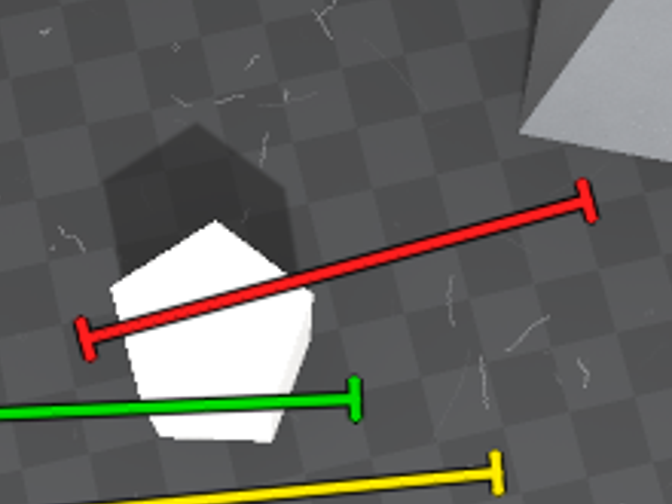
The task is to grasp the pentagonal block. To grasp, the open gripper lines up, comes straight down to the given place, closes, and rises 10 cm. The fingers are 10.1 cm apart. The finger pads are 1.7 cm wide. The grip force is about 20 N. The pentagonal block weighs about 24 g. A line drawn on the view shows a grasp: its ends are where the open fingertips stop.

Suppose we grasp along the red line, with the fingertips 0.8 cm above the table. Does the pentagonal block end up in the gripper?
Yes.
